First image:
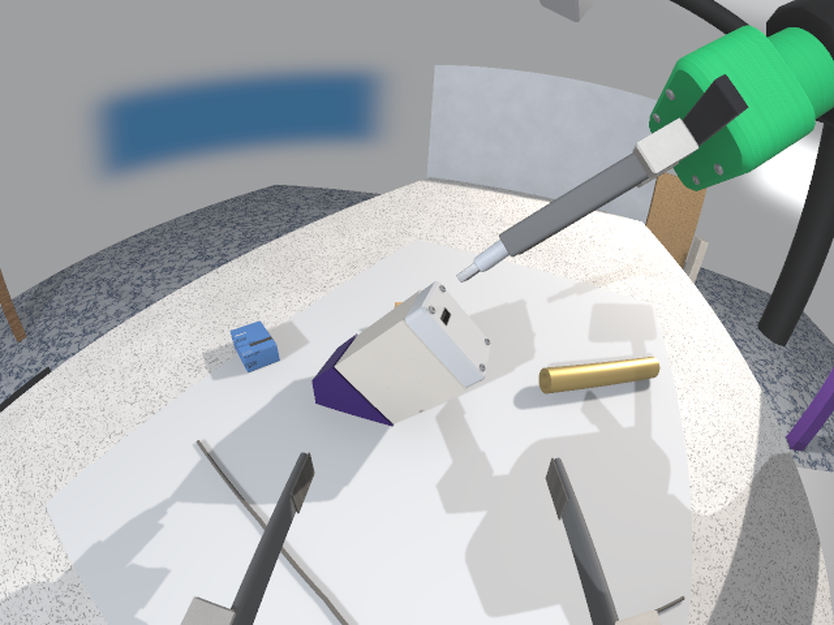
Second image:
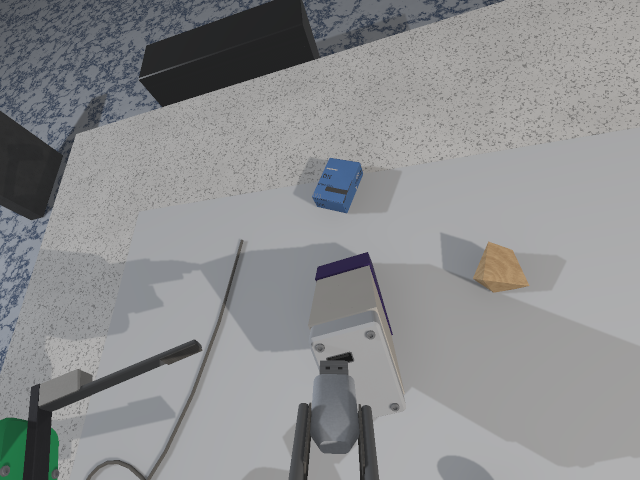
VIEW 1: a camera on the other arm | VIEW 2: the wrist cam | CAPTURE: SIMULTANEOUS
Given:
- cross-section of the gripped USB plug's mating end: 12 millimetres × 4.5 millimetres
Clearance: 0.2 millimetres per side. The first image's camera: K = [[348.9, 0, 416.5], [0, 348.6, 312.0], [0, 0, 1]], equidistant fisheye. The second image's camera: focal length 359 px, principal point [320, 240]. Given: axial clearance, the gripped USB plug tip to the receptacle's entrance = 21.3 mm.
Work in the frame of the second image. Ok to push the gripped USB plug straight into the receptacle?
No. Tilt the gripped USB plug's tail end 2° to the left, pivoting on its leading end. Turn it 19° anticlockwise, as seen from its tail end. Move the gripped USB plug 3 mm to the right and 12 mm further from the camera. Then push it straight in.
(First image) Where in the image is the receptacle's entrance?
[445, 316]
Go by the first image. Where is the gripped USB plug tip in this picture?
[462, 277]
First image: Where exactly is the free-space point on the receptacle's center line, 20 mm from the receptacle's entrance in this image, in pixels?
[474, 298]
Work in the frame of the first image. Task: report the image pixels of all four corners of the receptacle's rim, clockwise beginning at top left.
[445, 307], [450, 314], [446, 325], [440, 319]
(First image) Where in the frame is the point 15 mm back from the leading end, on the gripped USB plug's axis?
[485, 261]
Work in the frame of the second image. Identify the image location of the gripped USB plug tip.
[333, 364]
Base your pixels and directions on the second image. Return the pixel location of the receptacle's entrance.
[340, 359]
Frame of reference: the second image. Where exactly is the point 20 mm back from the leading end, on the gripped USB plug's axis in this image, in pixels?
[334, 395]
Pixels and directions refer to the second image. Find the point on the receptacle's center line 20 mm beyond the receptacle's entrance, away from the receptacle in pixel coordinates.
[339, 386]
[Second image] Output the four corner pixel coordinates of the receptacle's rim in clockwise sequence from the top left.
[326, 358], [350, 352], [353, 360], [329, 366]
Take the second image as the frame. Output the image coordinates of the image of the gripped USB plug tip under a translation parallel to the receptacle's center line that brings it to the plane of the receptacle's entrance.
[335, 338]
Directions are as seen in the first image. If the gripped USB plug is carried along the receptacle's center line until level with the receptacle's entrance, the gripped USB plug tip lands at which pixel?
[431, 298]
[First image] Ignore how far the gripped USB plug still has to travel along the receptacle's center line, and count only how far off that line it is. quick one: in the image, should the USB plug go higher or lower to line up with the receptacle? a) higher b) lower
b
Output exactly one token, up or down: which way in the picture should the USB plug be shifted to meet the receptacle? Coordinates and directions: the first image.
down
